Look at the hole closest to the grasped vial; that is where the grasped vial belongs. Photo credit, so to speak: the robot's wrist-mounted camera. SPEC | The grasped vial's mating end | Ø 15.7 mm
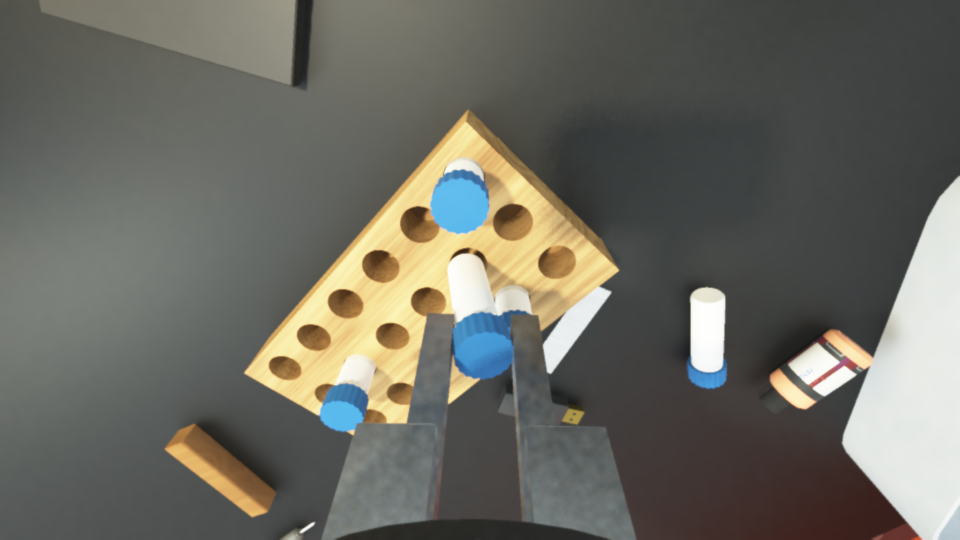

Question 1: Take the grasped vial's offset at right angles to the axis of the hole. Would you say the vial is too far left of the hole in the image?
Yes

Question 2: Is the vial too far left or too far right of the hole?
left

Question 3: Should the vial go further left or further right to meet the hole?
right

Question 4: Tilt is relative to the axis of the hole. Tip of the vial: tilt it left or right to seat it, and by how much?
Right by 8.3°

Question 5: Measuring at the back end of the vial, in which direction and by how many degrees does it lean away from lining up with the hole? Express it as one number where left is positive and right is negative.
-8.3°

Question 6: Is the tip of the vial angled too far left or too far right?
Too far left
